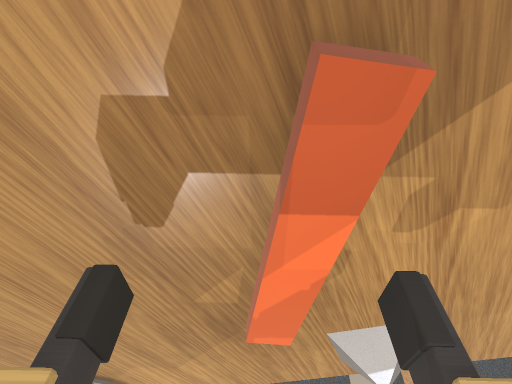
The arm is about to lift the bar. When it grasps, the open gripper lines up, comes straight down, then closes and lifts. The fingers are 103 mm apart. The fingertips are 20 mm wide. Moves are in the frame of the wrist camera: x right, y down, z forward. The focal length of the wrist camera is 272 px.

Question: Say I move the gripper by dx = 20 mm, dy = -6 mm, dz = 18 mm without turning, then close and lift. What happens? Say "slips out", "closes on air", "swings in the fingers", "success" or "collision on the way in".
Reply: success

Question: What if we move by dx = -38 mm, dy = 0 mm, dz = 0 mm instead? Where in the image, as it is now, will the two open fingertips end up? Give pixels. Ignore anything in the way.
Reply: (33, 281) and (290, 286)

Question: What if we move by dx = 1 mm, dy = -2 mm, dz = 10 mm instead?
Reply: (140, 269) and (375, 274)

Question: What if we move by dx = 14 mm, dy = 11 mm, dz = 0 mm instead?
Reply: (162, 309) and (420, 314)

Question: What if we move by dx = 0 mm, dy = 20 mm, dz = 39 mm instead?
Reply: (161, 293) and (351, 297)

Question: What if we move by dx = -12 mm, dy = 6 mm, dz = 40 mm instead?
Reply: (140, 268) and (328, 272)
